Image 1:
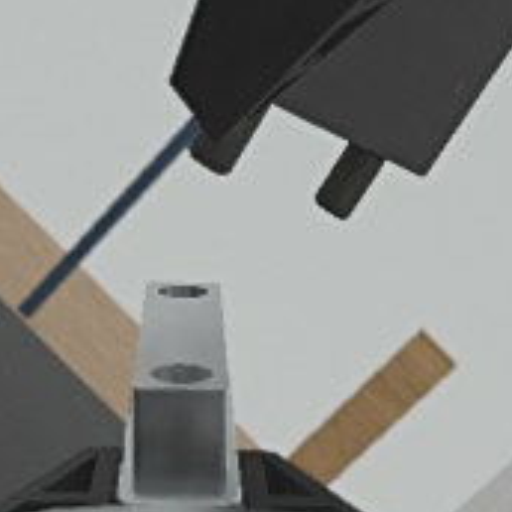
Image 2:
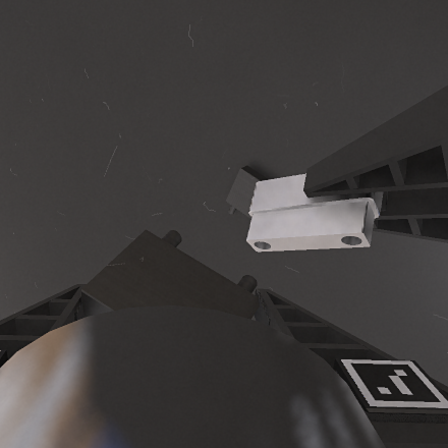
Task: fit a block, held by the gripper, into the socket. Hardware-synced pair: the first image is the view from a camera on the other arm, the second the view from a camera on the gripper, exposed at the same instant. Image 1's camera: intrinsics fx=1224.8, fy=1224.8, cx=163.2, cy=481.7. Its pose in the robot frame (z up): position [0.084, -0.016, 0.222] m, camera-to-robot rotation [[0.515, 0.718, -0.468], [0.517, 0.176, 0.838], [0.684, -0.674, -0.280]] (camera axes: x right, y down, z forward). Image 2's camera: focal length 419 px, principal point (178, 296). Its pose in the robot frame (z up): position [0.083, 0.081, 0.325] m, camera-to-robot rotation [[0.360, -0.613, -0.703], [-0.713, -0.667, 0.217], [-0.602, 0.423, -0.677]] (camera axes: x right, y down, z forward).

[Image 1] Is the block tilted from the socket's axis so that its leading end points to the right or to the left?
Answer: Left
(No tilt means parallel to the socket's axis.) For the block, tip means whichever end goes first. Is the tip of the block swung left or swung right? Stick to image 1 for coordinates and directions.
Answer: It's swung left.
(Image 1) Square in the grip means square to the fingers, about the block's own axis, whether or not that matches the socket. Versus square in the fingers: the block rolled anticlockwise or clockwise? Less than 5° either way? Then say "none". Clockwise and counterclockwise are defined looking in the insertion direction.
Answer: Clockwise
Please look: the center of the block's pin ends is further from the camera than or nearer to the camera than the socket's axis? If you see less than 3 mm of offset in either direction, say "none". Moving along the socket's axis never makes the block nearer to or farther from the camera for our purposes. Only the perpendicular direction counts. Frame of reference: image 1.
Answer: Further
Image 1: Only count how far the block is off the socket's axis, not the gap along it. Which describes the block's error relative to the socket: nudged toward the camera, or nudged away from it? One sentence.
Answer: It's nudged away from the camera.
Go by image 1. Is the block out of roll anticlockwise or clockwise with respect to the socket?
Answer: Clockwise
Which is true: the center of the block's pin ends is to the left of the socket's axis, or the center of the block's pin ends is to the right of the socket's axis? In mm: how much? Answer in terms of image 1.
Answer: 10 mm right
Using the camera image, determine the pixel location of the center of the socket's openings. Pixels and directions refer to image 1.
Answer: (182, 328)
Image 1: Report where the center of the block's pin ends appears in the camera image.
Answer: (272, 190)
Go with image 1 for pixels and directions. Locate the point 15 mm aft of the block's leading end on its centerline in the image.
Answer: (339, 82)
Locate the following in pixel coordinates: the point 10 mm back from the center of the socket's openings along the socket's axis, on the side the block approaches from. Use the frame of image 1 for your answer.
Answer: (183, 236)
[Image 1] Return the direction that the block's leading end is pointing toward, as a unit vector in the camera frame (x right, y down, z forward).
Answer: [-0.51, 0.78, 0.36]
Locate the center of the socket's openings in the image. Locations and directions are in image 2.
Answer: (303, 243)
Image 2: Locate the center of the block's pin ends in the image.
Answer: (212, 257)
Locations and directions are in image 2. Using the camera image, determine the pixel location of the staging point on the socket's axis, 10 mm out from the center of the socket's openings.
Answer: (298, 270)
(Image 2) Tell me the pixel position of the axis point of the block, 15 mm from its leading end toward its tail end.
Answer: (191, 283)
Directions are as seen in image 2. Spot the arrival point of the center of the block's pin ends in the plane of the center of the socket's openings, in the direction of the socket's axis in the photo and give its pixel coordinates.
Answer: (219, 232)
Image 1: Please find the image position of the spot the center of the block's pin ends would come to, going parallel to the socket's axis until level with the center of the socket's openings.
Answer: (269, 268)
